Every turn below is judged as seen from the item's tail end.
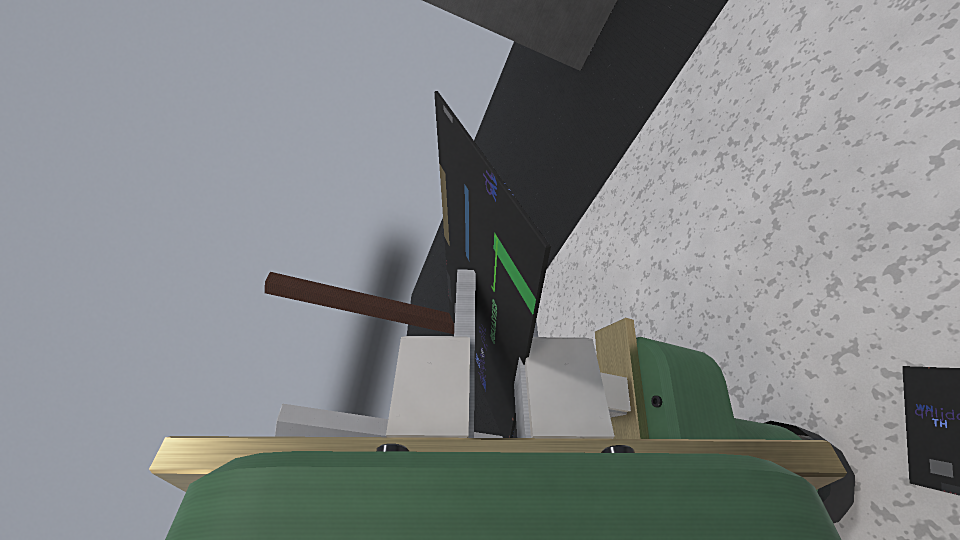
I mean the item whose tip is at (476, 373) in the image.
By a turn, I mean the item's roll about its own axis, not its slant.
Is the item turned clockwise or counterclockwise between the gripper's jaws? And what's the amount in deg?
counterclockwise, 21.7 deg
